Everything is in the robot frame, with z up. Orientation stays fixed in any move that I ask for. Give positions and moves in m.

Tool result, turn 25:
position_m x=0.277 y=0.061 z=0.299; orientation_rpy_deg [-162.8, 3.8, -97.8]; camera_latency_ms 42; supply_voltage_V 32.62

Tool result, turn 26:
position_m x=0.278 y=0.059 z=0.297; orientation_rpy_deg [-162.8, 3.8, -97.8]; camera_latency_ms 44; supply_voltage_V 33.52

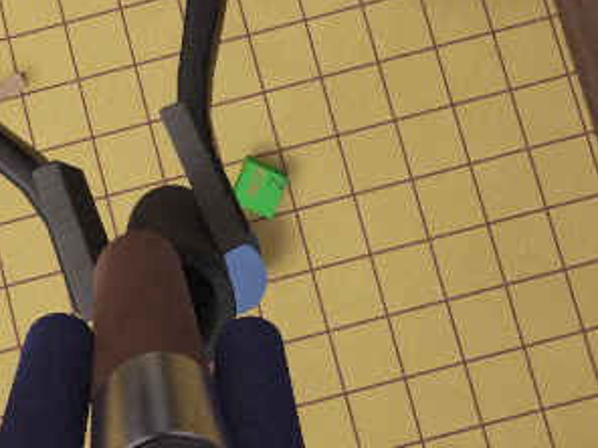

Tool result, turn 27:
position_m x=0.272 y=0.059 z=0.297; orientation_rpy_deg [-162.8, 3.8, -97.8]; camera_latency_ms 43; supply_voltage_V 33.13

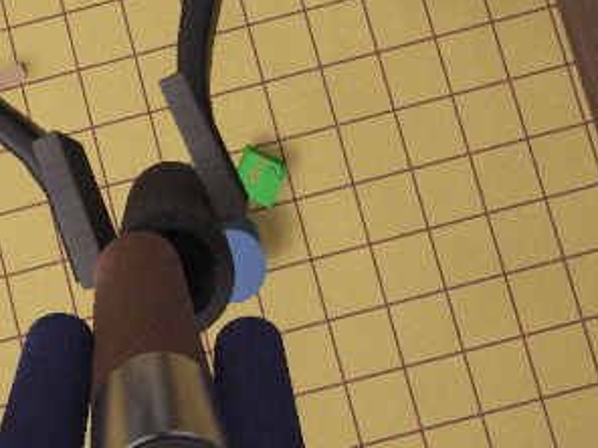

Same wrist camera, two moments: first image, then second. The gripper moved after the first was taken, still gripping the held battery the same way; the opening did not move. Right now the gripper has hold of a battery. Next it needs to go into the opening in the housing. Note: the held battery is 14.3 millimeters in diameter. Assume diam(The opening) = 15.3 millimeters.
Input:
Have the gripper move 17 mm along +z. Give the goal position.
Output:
x=0.272 y=0.059 z=0.314

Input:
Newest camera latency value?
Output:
43 ms
